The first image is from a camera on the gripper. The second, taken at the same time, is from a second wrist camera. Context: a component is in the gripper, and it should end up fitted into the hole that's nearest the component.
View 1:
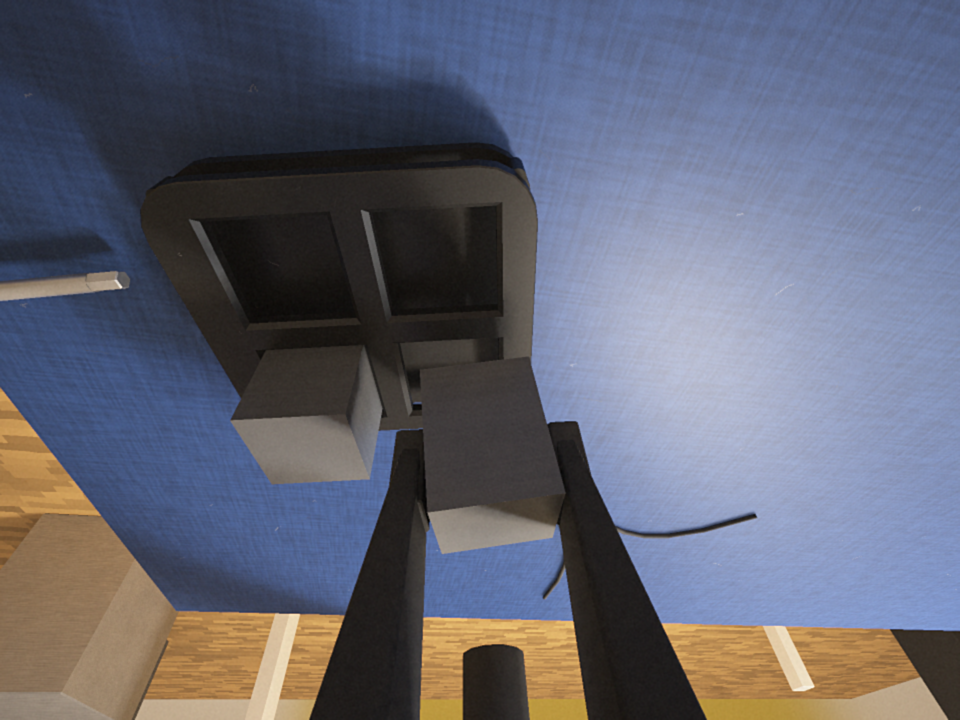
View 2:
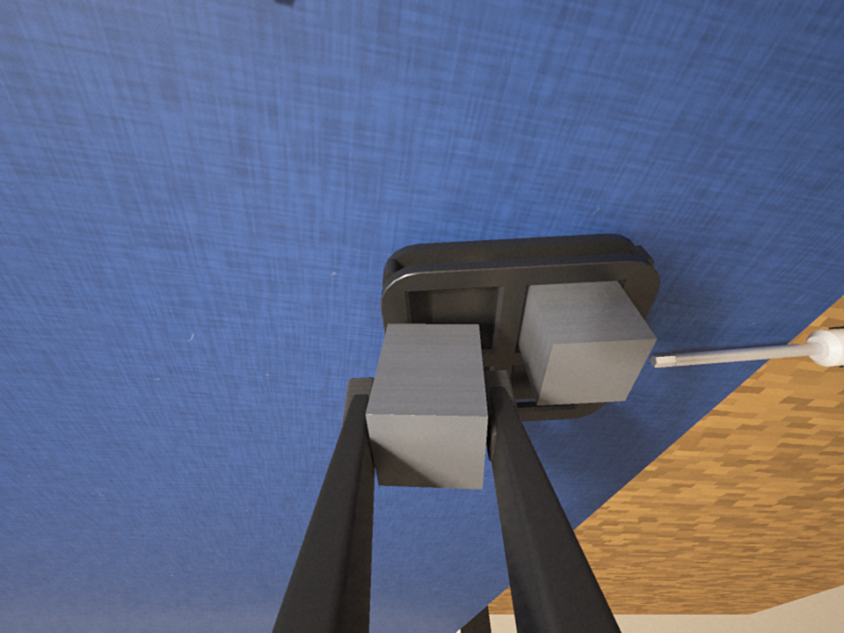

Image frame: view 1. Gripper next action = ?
Swing the component's tail end 6° to the left and 8° nearer to the camera, pivoting on its leading end. Move the component 0.89 cm to the left and 0.60 cm further from the camera. Then push it straight in.
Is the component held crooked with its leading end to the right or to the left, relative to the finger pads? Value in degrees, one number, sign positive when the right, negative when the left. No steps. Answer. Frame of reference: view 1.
-5
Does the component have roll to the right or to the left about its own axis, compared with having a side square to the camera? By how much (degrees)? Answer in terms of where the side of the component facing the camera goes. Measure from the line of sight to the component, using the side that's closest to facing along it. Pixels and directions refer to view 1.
Right, 3°
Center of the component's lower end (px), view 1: (477, 394)
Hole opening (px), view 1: (452, 379)
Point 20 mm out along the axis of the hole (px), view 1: (451, 420)
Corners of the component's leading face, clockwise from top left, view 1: (419, 369), (529, 356), (524, 415), (432, 427)
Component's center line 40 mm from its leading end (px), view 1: (494, 508)
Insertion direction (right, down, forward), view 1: [-0.03, -0.67, 0.74]
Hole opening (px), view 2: (453, 325)
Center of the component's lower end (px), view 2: (434, 359)
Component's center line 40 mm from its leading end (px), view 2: (428, 440)
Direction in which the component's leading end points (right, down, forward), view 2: [0.07, -0.55, 0.83]
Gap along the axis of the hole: 1.36 cm
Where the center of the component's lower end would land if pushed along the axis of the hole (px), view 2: (432, 335)
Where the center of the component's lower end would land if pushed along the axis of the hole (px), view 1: (476, 367)
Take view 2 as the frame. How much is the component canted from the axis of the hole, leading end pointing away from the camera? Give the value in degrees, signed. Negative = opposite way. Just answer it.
+9
